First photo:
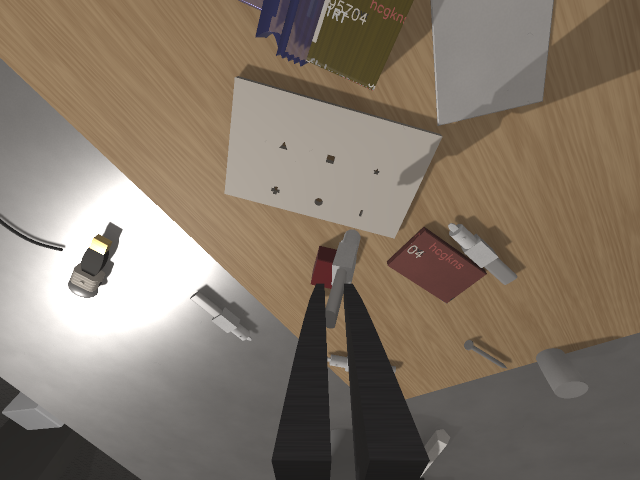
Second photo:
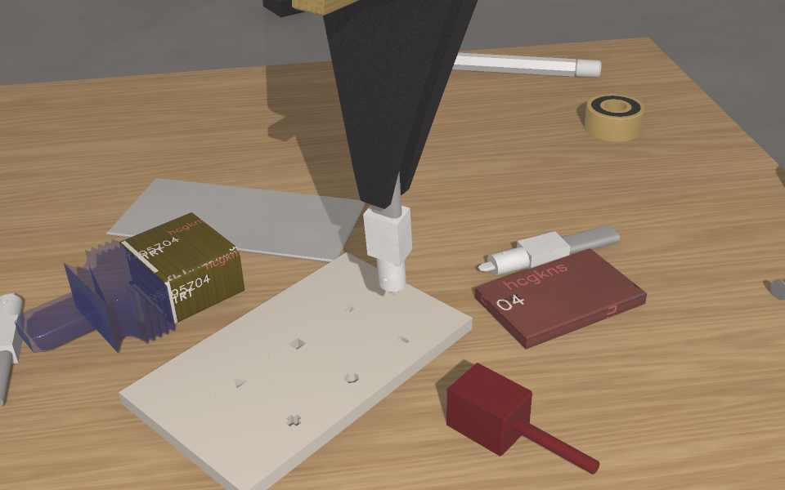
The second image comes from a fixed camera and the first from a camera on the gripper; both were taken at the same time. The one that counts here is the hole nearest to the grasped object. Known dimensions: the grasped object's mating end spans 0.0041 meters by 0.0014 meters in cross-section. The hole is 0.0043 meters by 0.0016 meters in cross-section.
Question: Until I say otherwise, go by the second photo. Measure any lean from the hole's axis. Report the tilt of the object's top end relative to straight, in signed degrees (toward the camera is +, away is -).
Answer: +9°

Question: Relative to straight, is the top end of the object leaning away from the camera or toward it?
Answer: It leans 9 degrees toward the camera.

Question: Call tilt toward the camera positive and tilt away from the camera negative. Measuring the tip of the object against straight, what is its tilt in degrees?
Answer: -9°

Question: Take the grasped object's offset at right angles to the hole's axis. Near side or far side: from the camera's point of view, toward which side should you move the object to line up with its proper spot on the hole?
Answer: Far side

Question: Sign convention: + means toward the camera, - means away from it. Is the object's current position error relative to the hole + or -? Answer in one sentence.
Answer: The error is +.

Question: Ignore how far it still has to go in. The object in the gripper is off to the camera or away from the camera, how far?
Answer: To the camera, 3 mm.

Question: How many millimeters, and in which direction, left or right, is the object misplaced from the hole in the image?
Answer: 3 mm, left

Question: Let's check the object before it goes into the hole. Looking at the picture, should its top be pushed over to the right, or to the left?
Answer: Right

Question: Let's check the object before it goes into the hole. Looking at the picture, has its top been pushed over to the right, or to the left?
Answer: Left

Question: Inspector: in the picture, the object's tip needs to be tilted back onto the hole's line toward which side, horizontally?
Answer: Left
